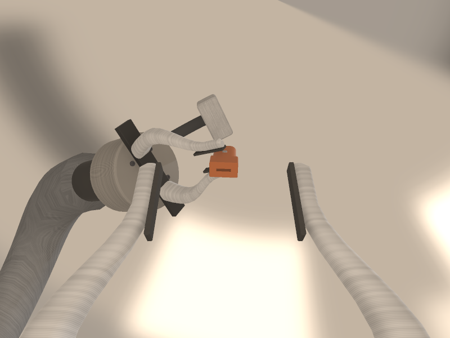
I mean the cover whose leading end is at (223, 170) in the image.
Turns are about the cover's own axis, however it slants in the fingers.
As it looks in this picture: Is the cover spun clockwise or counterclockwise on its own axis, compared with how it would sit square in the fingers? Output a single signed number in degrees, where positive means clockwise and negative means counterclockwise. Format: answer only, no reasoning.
27
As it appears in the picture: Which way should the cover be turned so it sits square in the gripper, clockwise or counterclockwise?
Counterclockwise
